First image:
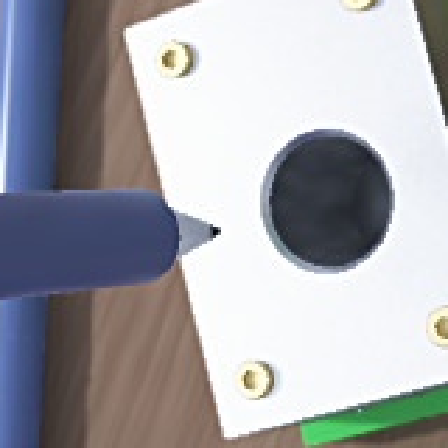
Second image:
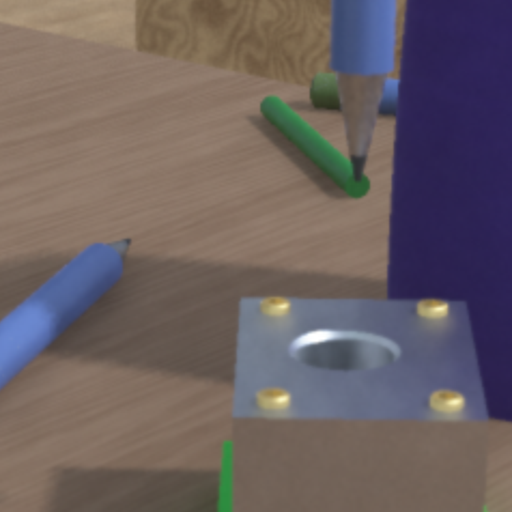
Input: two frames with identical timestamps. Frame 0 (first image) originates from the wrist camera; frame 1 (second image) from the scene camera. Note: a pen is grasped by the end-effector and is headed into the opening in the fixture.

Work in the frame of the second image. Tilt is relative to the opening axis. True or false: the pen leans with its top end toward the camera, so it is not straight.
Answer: False

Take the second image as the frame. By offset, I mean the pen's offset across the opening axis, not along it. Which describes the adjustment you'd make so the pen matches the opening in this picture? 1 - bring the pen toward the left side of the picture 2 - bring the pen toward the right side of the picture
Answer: 1

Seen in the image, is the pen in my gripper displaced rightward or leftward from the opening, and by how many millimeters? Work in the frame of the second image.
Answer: Rightward, 1 mm

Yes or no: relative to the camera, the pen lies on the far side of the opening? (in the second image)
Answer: Yes

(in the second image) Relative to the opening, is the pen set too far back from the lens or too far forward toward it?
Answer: Too far back from the lens, 3 mm.
